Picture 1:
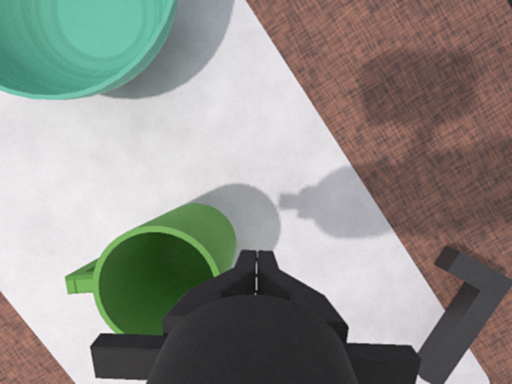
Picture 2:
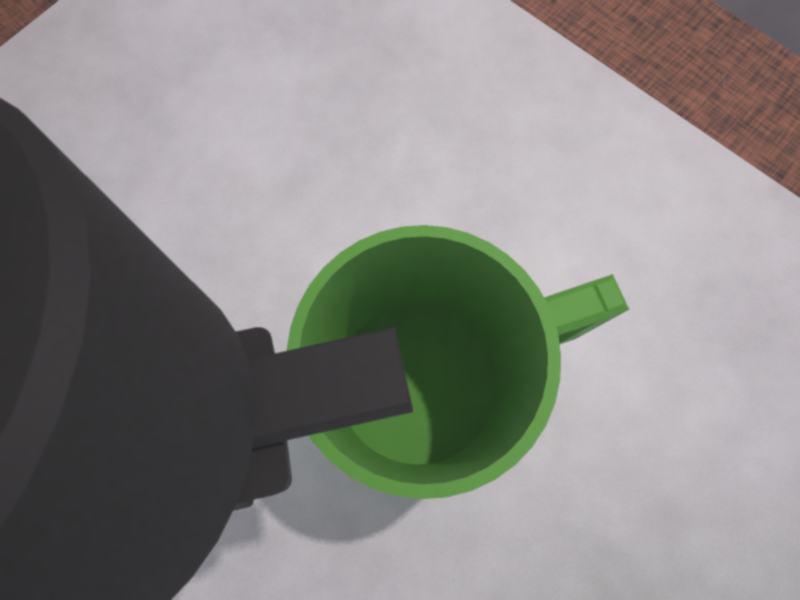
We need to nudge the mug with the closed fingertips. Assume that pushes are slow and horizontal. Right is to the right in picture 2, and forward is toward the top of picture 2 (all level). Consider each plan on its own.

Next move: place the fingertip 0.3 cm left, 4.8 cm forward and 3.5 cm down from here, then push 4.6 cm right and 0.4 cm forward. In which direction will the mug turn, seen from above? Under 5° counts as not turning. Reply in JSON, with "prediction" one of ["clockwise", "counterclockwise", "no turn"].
{"prediction": "clockwise"}

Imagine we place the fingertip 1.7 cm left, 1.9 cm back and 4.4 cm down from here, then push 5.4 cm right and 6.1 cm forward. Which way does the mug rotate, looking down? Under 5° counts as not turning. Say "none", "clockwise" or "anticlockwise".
clockwise

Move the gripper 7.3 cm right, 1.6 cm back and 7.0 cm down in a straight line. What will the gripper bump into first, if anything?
The mug
